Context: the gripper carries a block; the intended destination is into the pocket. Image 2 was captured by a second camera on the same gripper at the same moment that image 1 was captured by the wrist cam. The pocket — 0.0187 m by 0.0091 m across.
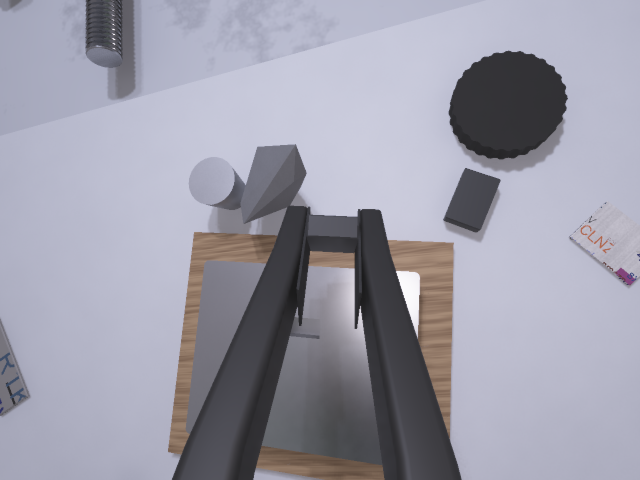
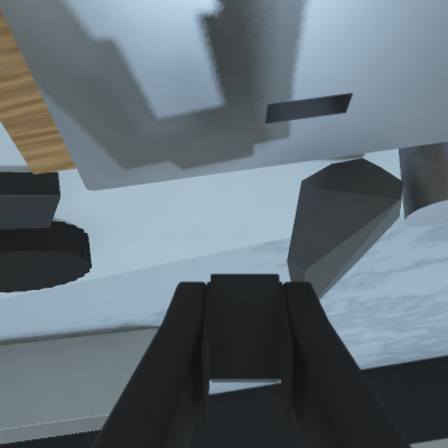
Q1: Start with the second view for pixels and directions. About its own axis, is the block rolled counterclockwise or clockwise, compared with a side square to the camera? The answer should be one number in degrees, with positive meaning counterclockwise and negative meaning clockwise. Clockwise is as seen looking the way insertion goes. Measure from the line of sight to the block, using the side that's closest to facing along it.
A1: -1

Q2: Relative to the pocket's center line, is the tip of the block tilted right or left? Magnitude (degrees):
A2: 9° right

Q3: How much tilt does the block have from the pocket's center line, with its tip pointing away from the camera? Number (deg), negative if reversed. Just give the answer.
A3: -3

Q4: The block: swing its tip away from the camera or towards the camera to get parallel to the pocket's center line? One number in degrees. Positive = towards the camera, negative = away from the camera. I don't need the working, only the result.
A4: -3

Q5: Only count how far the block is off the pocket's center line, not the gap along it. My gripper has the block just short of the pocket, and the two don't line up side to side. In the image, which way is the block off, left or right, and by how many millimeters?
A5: Left, 22.0 mm

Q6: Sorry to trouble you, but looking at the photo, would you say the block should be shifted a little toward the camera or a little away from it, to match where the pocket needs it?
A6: toward

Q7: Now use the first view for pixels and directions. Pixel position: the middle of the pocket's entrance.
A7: (300, 327)

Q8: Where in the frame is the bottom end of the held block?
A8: (332, 242)

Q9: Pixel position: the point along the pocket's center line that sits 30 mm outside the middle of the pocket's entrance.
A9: (282, 333)

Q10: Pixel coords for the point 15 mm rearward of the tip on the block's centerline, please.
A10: (332, 234)

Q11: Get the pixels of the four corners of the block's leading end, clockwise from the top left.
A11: (313, 233), (353, 235), (352, 252), (312, 250)

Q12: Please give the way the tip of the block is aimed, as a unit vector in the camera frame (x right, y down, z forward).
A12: [0.03, 0.21, 0.98]

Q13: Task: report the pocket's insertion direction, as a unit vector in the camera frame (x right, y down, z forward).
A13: [0.19, 0.15, 0.97]

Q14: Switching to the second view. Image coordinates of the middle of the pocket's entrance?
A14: (308, 108)

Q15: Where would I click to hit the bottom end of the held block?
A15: (244, 276)

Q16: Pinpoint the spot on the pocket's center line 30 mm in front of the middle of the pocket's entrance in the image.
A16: (334, 236)

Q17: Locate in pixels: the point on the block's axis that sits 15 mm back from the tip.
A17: (244, 333)

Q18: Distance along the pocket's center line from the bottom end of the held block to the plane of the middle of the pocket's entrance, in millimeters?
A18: 25.9 mm

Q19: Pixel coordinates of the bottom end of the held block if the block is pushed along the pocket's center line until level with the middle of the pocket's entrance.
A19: (229, 184)

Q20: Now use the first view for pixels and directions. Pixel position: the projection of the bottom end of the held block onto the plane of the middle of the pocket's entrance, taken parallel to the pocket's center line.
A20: (341, 250)
